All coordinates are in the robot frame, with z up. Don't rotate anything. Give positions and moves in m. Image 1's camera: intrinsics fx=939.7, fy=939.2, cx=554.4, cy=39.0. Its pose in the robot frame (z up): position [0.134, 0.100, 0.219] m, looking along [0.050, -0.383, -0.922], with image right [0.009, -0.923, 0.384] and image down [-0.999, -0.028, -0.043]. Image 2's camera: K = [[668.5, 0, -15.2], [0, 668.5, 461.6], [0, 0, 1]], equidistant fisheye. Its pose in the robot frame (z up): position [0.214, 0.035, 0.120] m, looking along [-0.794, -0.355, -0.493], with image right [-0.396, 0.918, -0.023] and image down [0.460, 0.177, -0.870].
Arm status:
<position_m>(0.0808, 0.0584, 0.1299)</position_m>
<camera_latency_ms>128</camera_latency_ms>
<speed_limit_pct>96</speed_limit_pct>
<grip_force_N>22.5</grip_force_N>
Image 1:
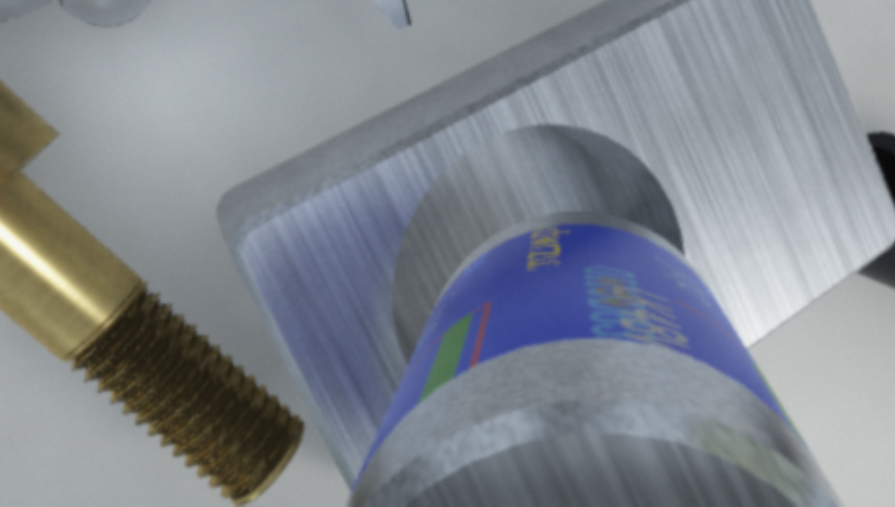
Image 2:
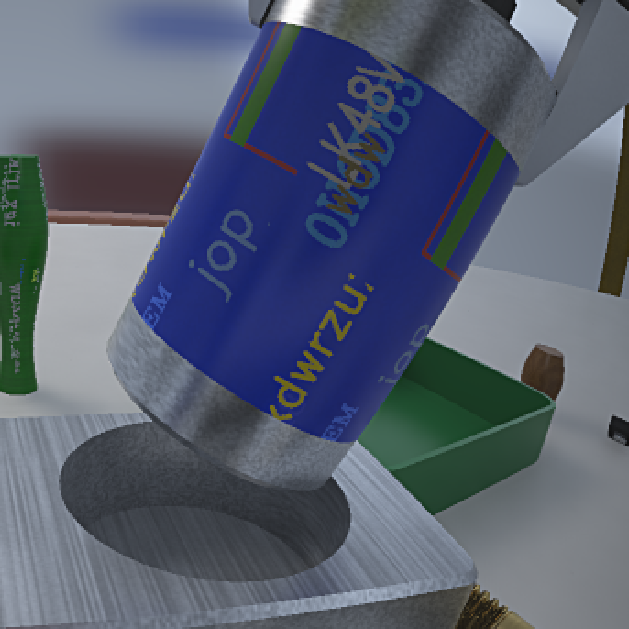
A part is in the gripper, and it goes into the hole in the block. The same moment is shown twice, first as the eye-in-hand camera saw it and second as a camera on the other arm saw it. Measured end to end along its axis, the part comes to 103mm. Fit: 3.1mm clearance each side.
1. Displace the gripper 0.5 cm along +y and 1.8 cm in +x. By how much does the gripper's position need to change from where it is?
(0.0180, 0.0050, 0.0000)

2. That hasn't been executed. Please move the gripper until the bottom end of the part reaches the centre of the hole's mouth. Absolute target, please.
(0.0923, 0.0591, 0.1182)

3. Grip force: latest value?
22.5 N
